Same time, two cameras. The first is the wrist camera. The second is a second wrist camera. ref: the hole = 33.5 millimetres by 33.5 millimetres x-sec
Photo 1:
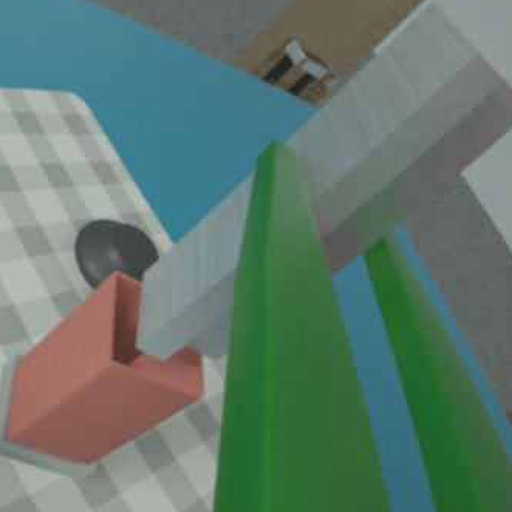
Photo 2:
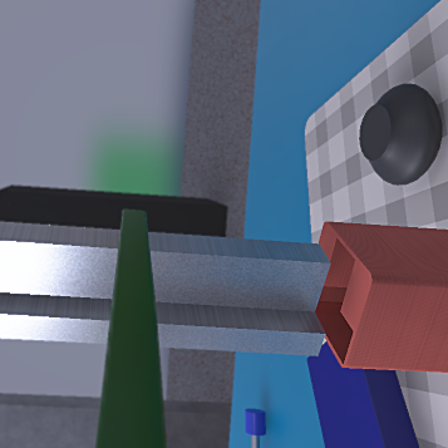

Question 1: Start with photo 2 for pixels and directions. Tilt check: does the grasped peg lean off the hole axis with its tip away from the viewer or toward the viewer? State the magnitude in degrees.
0 degrees
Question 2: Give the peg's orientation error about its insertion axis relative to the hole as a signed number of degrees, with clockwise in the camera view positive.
5°
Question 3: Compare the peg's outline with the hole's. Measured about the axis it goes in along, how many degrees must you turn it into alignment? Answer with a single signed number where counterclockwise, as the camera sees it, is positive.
+5 degrees
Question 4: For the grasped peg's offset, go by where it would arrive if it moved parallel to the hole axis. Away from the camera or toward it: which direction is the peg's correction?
Away from the camera.
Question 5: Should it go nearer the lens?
No
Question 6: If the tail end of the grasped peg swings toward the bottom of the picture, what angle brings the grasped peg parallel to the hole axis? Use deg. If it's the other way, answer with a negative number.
0
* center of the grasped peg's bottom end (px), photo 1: (179, 329)
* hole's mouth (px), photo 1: (158, 334)
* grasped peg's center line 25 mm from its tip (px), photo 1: (233, 286)
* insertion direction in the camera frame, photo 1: [-0.62, 0.63, 0.47]
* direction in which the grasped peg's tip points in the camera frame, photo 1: [-0.62, 0.64, 0.46]
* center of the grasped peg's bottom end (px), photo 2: (313, 289)
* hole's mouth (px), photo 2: (333, 290)
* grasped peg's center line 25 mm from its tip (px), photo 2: (240, 284)
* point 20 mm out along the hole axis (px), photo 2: (277, 287)
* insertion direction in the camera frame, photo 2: [1.00, 0.07, 0.06]
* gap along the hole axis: 0.0086 m
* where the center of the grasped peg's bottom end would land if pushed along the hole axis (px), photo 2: (338, 290)
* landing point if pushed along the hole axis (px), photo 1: (162, 342)
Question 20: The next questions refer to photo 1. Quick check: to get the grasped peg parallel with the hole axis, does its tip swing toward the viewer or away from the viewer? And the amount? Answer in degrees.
1 degree away
